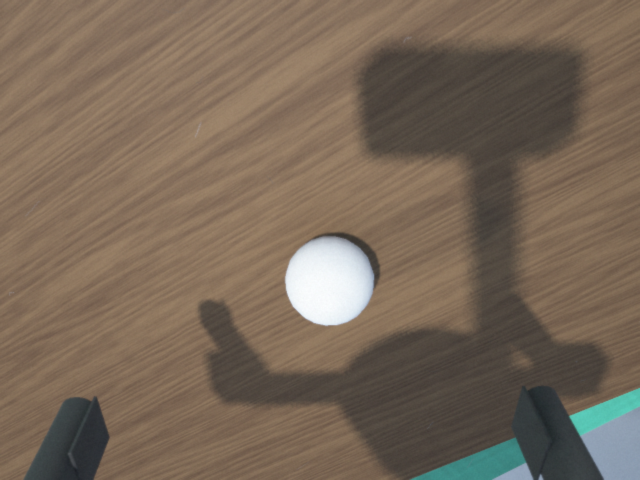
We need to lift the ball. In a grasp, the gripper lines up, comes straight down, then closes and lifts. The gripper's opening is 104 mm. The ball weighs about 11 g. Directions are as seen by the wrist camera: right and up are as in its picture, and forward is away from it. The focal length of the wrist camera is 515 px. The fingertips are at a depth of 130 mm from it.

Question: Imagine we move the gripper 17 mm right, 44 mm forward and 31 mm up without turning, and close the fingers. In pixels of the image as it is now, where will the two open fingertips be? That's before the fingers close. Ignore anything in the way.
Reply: (209, 279) and (517, 273)

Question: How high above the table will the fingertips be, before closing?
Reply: 29 mm

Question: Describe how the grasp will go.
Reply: It slips out as the fingers close.

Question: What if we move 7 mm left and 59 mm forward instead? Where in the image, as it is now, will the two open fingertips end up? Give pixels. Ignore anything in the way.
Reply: (153, 360) and (437, 354)

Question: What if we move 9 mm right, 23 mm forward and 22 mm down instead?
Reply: (165, 463) and (515, 454)

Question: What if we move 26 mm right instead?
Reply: (206, 417) and (617, 406)

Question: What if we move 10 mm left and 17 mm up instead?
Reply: (65, 351) and (478, 341)

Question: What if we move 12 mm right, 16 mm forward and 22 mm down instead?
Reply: (169, 474) and (534, 464)
